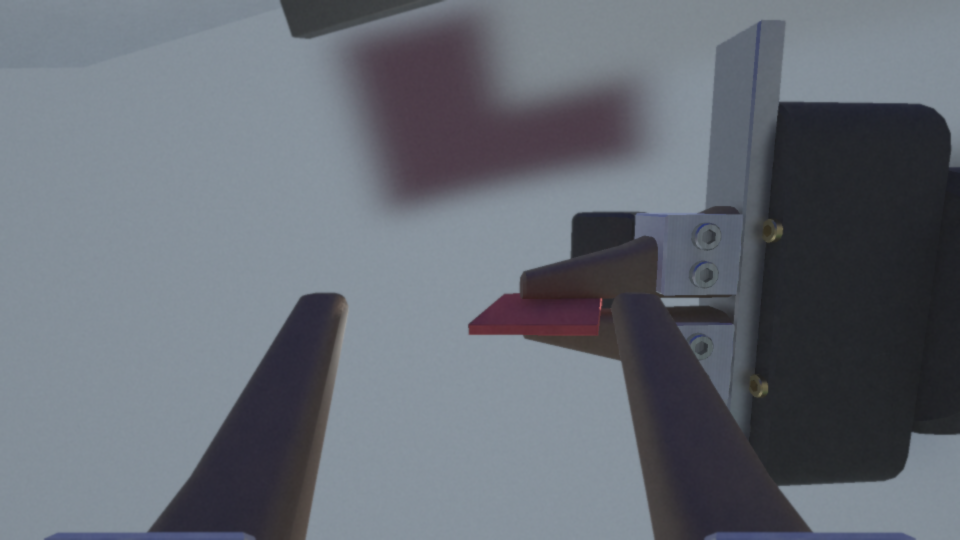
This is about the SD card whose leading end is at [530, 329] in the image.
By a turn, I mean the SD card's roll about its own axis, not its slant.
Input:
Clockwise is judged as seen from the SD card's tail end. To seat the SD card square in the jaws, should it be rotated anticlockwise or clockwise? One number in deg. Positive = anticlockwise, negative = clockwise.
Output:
4
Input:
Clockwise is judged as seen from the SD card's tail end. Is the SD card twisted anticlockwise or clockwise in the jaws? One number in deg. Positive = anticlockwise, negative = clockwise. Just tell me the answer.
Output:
-4
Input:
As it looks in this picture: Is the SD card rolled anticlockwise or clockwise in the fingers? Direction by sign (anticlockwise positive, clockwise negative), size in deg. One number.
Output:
4
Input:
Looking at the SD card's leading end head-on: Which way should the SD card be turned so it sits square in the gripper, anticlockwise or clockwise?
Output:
clockwise
